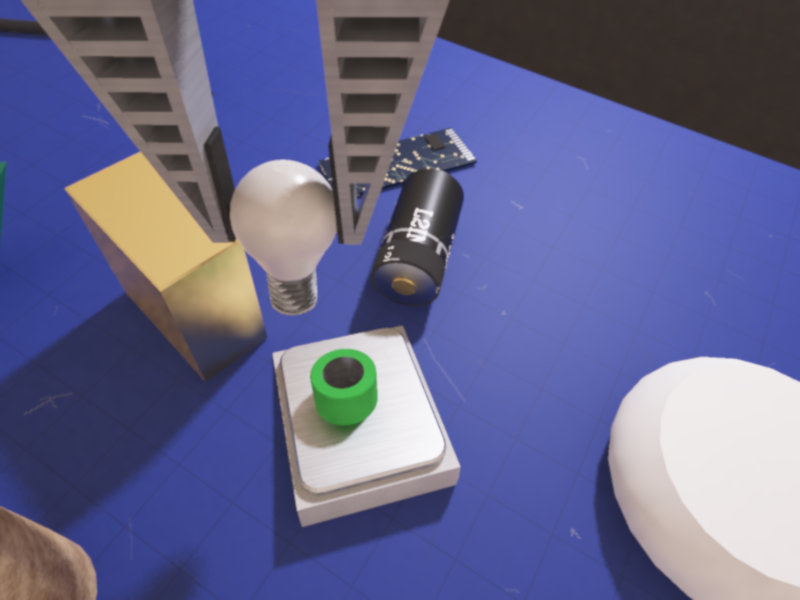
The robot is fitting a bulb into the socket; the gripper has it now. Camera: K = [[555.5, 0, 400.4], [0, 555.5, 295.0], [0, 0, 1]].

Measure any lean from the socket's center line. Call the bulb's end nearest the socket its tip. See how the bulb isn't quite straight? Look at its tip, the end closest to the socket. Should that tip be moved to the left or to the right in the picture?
Right
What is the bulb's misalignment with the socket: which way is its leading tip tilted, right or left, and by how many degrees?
Left, 3 degrees
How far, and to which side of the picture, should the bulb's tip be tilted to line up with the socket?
3° to the right
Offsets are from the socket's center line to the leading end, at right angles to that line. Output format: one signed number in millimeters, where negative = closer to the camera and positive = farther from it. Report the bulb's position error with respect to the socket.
-3.2
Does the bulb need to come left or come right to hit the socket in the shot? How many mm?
Right, 10.4 mm
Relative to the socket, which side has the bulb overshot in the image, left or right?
Left
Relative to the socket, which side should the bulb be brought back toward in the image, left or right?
Right
